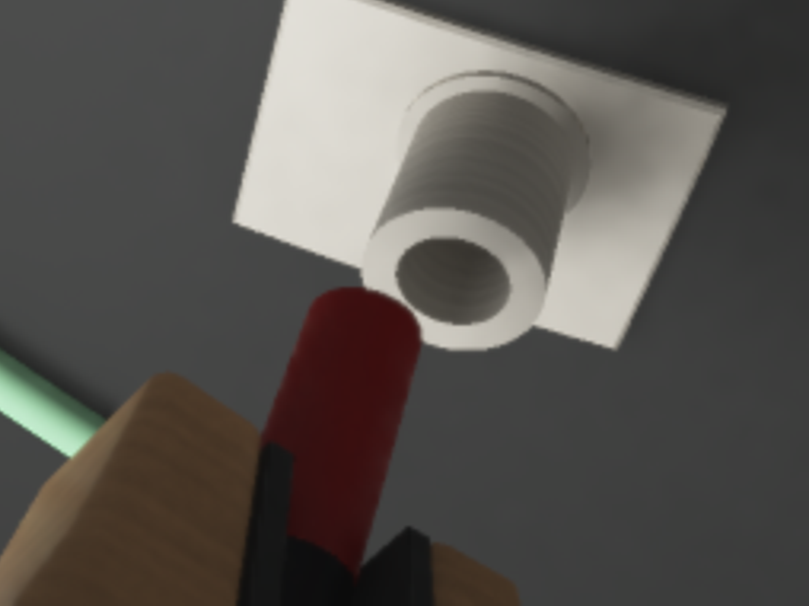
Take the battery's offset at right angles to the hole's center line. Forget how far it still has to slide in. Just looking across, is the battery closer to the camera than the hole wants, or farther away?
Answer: closer
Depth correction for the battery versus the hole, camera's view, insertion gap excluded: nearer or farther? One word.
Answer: farther
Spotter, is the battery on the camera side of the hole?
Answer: Yes
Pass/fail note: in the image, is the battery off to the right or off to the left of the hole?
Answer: Off to the left
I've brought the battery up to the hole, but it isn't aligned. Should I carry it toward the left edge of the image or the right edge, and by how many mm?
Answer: The right edge, 6.5 mm
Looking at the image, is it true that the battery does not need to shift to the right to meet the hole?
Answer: No
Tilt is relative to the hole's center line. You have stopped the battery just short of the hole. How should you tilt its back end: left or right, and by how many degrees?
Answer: Left, 3°
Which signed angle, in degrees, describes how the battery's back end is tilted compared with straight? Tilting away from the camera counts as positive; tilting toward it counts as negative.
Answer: +2°
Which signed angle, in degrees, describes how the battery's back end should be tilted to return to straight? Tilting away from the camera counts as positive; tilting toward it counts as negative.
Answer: -2°
